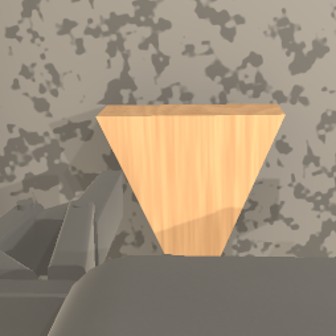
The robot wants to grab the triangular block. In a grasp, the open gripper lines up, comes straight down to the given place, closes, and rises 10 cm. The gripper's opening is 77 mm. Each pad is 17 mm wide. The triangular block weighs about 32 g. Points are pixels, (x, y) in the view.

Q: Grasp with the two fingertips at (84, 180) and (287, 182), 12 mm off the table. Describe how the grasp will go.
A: It's held firmly, and lifts cleanly.
